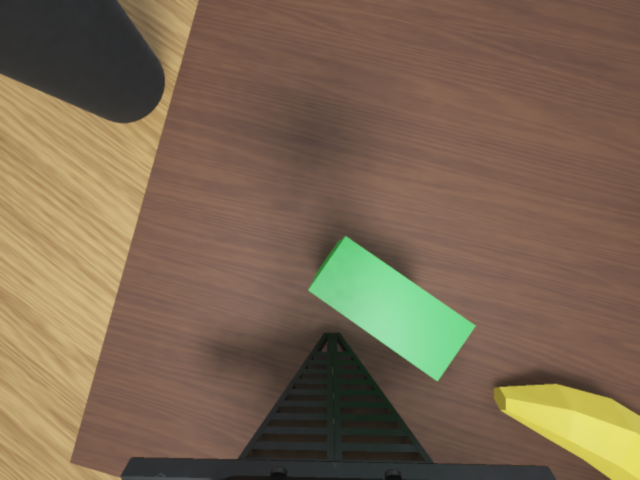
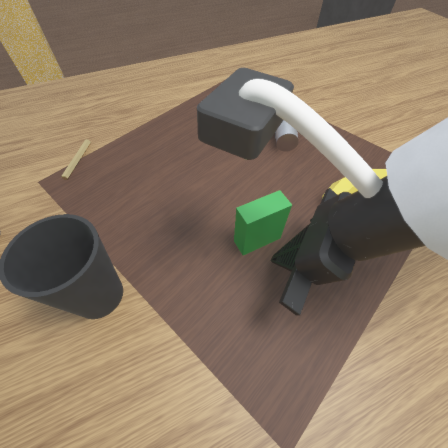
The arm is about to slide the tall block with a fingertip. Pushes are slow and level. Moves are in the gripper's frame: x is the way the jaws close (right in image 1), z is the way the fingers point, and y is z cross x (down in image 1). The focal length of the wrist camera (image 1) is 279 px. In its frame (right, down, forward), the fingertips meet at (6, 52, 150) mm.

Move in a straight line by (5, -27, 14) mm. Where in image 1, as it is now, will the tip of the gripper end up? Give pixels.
(340, 279)

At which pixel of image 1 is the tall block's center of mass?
(374, 292)

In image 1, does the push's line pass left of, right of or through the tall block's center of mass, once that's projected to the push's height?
Left of it

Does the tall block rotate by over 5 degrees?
Yes.
